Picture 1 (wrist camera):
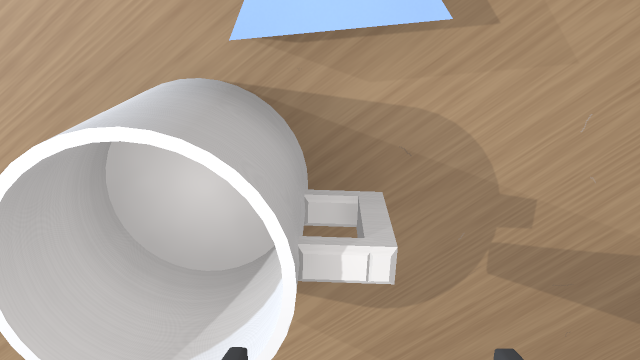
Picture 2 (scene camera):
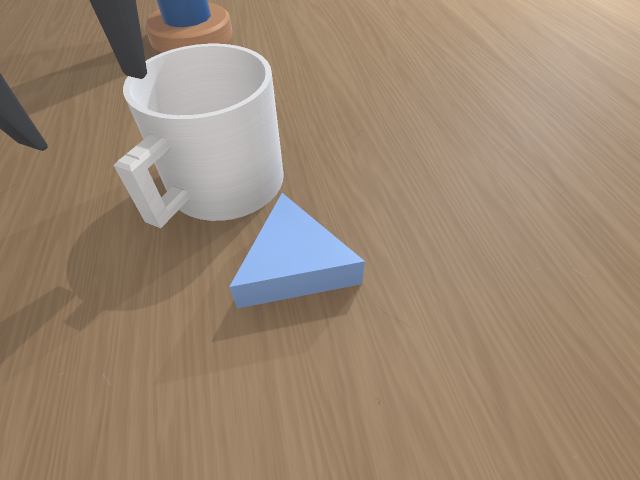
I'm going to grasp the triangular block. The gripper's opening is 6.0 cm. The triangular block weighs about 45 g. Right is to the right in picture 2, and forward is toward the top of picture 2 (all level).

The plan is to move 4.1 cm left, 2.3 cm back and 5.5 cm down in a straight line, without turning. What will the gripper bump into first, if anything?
The mug
